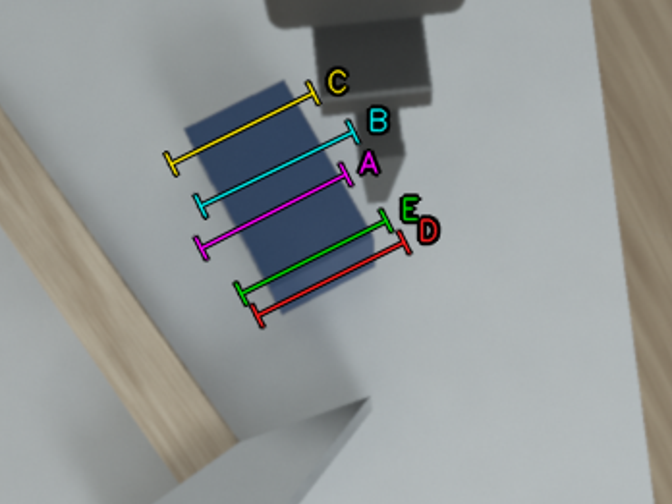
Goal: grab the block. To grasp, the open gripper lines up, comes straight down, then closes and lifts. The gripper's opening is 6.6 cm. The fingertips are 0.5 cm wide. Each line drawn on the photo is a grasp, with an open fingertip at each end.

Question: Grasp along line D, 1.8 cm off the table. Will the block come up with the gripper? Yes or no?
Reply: No
